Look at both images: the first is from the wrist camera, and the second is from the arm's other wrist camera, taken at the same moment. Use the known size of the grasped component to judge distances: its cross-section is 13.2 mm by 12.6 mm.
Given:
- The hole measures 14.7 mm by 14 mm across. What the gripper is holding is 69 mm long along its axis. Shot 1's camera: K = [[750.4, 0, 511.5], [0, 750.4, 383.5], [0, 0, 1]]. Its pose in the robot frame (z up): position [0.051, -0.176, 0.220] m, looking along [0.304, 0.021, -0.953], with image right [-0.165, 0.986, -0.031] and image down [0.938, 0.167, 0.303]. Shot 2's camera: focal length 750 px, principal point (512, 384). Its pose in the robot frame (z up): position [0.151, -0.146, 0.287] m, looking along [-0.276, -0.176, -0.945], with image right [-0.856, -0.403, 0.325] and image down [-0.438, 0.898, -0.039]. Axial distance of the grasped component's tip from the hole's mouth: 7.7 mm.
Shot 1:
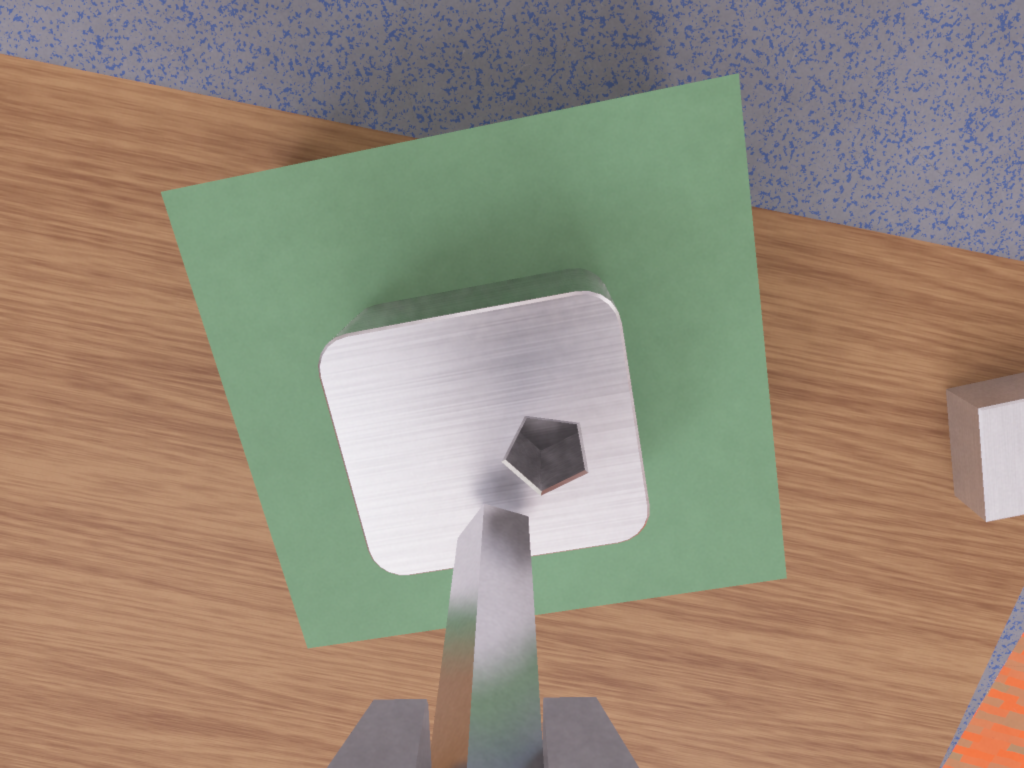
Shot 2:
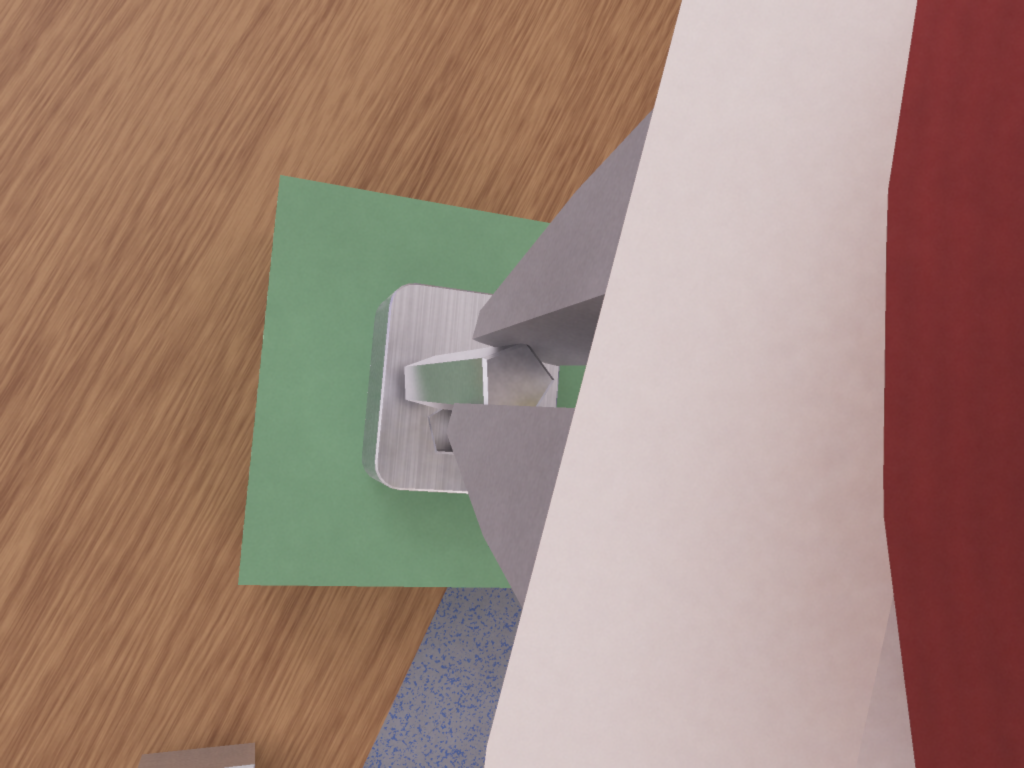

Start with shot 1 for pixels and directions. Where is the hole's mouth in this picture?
(547, 454)

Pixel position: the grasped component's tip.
(496, 535)

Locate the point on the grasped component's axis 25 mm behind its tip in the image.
(494, 619)

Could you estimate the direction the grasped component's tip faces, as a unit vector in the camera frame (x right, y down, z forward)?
[-0.01, -0.29, 0.96]

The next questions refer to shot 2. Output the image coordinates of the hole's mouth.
(456, 428)

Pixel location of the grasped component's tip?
(426, 382)

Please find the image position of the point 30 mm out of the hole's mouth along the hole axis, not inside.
(489, 431)

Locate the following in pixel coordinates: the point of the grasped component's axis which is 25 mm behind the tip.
(451, 382)

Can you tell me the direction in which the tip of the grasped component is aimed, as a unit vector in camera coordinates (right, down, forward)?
[-0.32, 0.00, 0.95]

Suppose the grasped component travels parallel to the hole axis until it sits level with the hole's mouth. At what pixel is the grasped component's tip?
(420, 383)

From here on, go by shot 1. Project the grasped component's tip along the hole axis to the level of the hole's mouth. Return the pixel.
(499, 515)

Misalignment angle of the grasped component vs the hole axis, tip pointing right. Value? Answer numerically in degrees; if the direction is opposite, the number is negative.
-2

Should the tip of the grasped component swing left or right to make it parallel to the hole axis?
Right

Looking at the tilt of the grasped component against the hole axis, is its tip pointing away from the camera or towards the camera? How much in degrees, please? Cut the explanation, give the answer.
1° away

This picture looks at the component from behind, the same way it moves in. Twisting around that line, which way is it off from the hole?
Clockwise.

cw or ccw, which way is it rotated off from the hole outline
cw

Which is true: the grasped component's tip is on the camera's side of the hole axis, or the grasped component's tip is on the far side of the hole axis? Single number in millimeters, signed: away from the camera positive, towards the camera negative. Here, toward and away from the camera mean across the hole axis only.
+13

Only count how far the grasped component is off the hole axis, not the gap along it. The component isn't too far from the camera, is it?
Yes, it is.

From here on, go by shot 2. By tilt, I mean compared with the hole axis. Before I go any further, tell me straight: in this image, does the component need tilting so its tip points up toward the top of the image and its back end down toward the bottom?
No

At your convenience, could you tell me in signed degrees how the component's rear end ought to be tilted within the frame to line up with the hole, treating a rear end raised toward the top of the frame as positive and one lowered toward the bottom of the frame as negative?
+2°
